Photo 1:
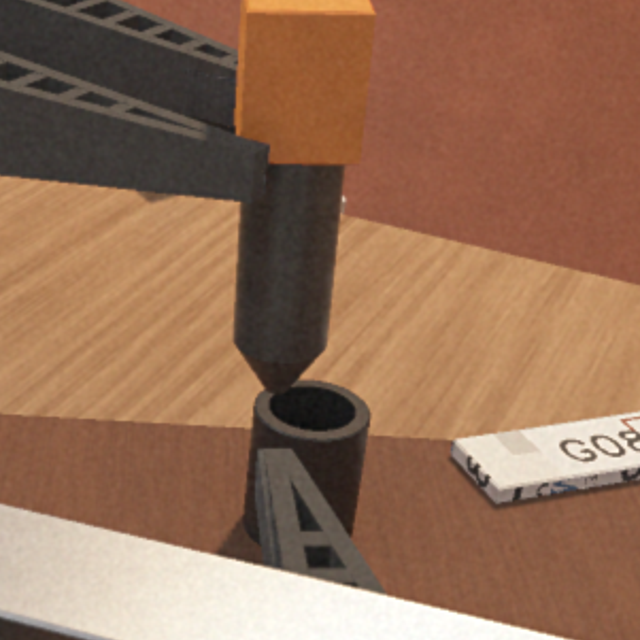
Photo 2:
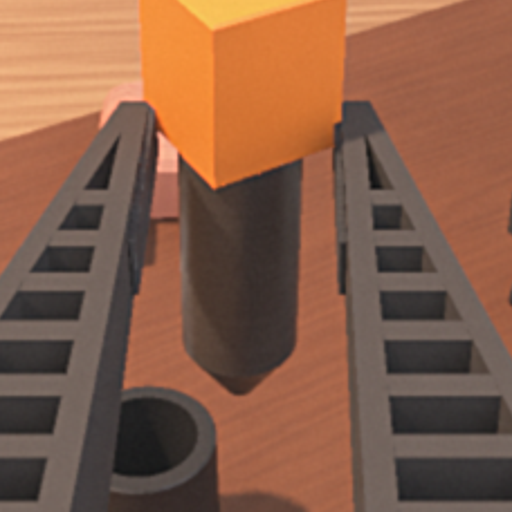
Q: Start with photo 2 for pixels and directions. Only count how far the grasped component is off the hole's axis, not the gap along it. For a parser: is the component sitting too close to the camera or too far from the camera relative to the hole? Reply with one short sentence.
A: It is too close to the camera.

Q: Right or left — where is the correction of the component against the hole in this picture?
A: Left
